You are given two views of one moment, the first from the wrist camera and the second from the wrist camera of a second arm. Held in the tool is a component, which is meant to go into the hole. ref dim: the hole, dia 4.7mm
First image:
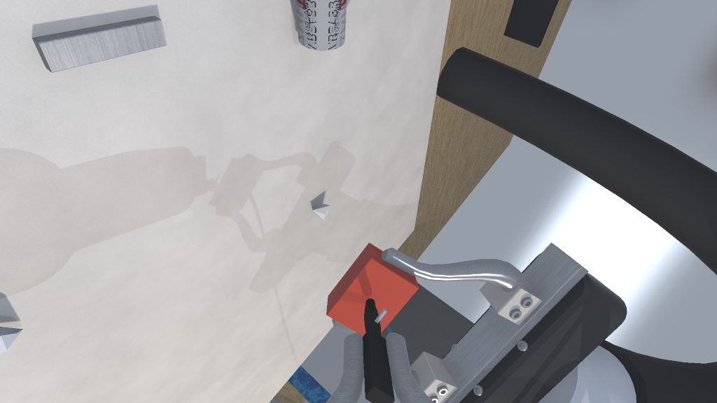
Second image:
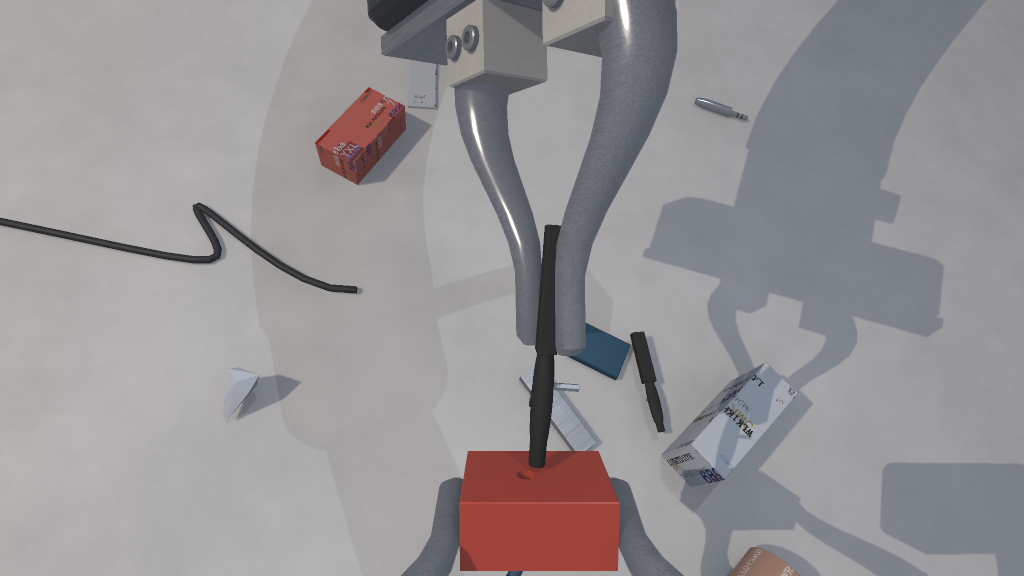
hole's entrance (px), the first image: [370, 306]
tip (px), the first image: [370, 302]
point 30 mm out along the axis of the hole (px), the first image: [374, 353]
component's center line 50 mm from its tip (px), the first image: [378, 380]
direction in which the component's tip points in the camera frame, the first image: [-0.01, -0.22, 0.98]
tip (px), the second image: [536, 465]
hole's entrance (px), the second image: [526, 474]
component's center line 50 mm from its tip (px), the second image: [553, 259]
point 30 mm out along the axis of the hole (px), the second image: [526, 352]
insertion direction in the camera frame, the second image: [0.00, 0.99, 0.13]
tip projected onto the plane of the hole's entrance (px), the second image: [536, 471]
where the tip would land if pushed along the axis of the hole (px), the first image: [370, 300]

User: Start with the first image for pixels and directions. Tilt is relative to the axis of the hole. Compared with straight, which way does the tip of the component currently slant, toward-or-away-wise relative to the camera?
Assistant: Away from the camera

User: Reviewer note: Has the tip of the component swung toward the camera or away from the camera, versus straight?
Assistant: The tip has swung 5° away from the camera.

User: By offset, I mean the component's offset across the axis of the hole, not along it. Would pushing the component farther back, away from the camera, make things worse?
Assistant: No

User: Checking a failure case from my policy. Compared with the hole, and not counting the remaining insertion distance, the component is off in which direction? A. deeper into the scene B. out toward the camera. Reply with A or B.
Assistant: B
